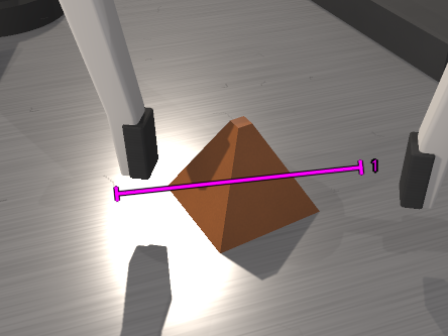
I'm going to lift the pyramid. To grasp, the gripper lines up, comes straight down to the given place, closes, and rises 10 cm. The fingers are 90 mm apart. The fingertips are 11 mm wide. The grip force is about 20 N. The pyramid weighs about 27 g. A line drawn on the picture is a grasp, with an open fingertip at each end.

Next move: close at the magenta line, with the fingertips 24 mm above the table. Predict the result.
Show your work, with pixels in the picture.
Open fingertips: (116, 193) and (360, 167)
Way in: clear.
The fingers overlap it by 2 mm from their tips.
They meet a corner or a slope.
That's too steep for friction to hold.
Answer: It slips out as the fingers close.
